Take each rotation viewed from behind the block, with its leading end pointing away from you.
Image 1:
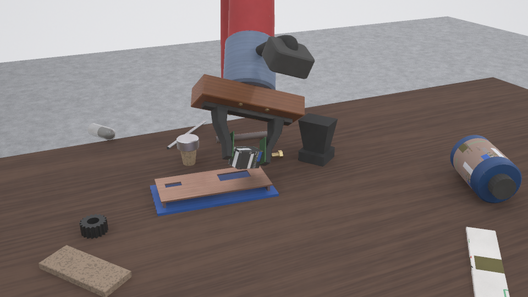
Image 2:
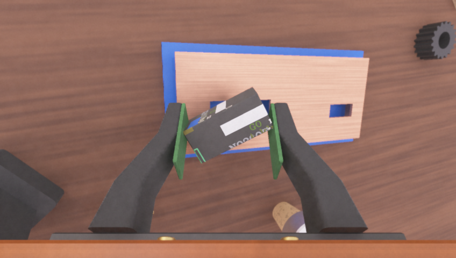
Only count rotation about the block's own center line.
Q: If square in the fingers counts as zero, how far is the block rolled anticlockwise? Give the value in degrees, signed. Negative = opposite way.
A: 27.9
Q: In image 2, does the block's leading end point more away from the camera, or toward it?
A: Away
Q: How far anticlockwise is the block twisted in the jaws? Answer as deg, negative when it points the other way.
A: 27.9
